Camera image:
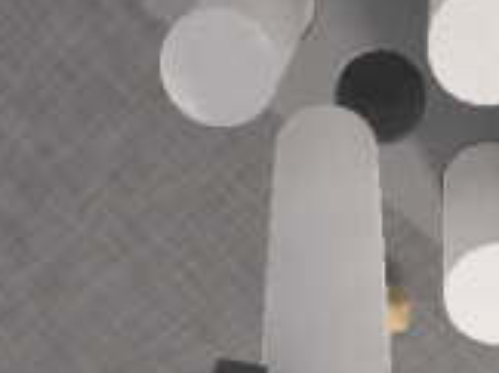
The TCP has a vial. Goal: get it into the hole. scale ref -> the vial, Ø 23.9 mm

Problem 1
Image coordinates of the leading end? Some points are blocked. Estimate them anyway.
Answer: (326, 148)
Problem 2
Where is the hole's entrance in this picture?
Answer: (380, 97)
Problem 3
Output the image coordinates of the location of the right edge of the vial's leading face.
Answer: (370, 156)
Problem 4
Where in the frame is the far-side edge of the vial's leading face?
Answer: (316, 186)
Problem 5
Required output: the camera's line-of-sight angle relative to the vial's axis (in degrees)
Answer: 31 degrees
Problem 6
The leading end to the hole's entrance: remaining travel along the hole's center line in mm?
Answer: Unclear from this far: probably 12 to 43 mm. A closer look would settle it.
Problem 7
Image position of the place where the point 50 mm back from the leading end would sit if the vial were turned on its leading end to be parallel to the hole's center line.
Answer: (302, 228)
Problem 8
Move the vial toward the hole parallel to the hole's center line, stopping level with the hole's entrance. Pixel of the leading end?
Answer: (338, 105)
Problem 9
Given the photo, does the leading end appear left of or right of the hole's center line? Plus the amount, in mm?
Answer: left, 10.2 mm
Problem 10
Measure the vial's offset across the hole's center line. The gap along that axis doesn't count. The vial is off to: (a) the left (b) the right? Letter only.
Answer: a
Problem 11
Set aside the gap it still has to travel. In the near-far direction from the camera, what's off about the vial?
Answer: It's too far from the camera.
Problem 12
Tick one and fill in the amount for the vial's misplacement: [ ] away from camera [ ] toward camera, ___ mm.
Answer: Away from camera, 4.6 mm
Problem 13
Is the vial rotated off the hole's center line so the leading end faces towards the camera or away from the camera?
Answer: towards
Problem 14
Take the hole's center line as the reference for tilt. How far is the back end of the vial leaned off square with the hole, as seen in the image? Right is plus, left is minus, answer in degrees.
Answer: 8°
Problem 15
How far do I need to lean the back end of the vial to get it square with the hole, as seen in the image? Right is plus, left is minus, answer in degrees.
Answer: -8°
